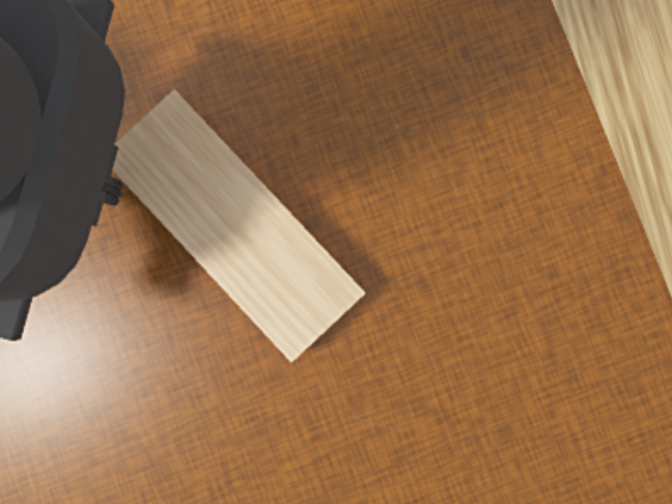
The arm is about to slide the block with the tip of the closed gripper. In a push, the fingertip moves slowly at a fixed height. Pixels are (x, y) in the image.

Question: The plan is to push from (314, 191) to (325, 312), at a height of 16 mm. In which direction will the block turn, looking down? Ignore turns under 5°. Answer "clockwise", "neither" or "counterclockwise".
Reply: clockwise
